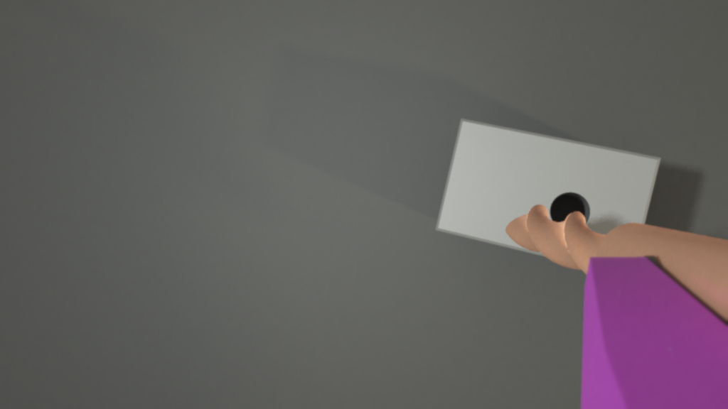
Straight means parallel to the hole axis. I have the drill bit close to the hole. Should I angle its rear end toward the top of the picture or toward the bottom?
Top

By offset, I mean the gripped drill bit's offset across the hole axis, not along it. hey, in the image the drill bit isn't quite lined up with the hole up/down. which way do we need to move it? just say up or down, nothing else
up

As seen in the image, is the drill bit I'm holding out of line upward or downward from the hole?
downward

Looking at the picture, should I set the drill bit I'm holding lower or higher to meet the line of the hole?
higher

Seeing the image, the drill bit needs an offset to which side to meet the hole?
The right

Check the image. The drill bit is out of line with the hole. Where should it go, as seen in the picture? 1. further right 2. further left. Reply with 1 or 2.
1

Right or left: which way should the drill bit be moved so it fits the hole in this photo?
right

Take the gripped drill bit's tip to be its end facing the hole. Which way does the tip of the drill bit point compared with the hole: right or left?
Left

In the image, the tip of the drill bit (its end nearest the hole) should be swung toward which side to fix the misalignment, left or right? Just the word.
right
